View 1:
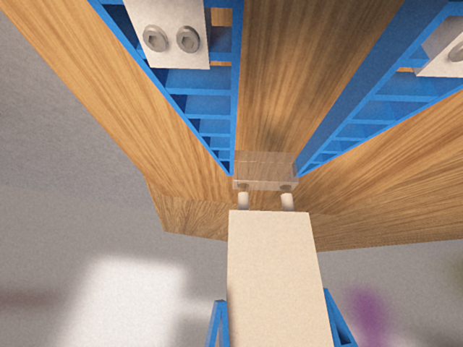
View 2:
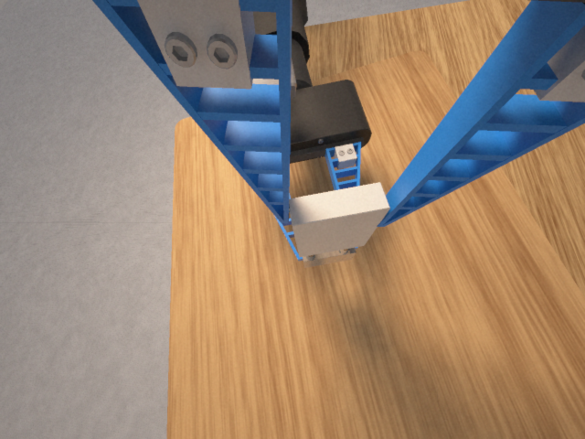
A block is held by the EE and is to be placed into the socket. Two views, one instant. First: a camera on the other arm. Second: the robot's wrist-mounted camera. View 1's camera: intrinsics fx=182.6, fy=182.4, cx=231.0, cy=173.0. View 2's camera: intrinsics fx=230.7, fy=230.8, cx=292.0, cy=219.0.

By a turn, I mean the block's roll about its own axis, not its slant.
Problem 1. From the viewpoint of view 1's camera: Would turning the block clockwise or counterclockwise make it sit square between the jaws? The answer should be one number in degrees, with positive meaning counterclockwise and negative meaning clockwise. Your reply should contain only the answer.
-11
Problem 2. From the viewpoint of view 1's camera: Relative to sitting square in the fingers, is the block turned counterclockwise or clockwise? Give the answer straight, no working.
Counterclockwise
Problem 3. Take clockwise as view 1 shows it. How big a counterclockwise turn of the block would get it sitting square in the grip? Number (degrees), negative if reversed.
-11
